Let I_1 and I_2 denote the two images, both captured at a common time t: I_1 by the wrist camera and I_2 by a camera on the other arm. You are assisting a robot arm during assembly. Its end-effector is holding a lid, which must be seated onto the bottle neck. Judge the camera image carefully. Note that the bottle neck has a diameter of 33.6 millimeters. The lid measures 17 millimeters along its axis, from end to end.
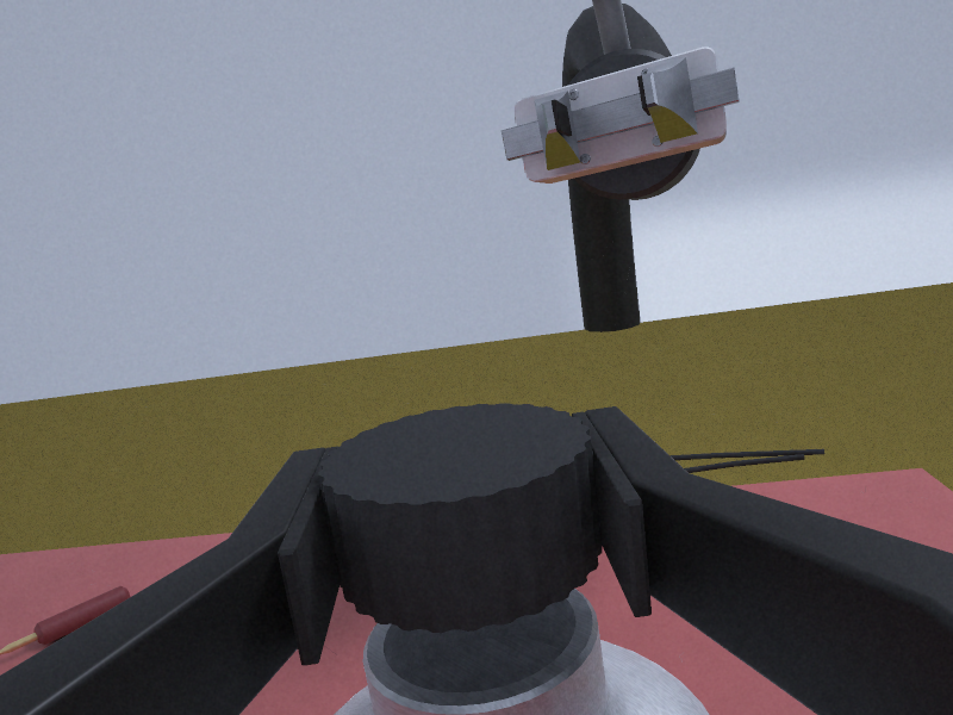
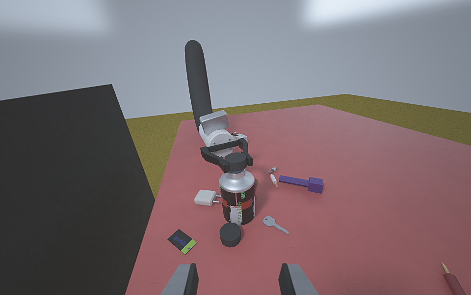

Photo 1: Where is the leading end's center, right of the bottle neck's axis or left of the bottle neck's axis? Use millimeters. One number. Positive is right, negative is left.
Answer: 0.5
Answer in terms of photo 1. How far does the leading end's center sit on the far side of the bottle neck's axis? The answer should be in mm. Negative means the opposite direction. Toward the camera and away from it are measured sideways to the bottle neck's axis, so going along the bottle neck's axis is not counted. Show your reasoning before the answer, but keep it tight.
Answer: Photo 1: leading end at (470, 553), bottle neck at (479, 627)
Photo 2: leading end at (236, 165), bottle neck at (235, 168)
Let g be the gap along the axis, d the offset away from photo 1's camera, and s the offset to the right in photo 1
s ≈ 0.5 mm
In photo 1 it looks 10.2 mm out along the axis: 0.85 g + 0.53 d = 10.2
In photo 2 it looks 5.2 mm out along the axis: 0.84 g - 0.5 d - 0.19 s = 5.2
Solving: g = 9.1 mm, d = 4.7 mm
Answer: 4.7
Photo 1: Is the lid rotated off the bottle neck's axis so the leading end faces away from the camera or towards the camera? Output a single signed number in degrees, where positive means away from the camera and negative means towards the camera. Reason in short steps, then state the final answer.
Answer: If it were straight, the lid would be seen about 63° from end-on
It's seen about 62° from end-on
Its rear end leans 63 - 62 = 1° towards the camera, so its leading end points away from the camera
Answer: 1
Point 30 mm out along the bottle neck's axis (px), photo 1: (445, 428)
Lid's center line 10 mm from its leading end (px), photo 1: (461, 490)
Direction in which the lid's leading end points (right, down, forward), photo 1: [0.13, 0.97, 0.22]
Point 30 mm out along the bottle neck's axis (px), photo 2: (234, 154)
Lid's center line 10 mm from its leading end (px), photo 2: (235, 160)
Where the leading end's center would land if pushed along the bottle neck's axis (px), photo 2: (236, 170)
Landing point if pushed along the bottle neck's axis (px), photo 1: (479, 609)
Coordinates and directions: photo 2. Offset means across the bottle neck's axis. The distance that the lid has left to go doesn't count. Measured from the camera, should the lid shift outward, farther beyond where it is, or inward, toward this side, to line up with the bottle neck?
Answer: Outward
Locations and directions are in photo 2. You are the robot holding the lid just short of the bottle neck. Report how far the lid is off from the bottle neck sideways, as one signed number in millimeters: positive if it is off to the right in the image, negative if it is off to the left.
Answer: +1.2 mm
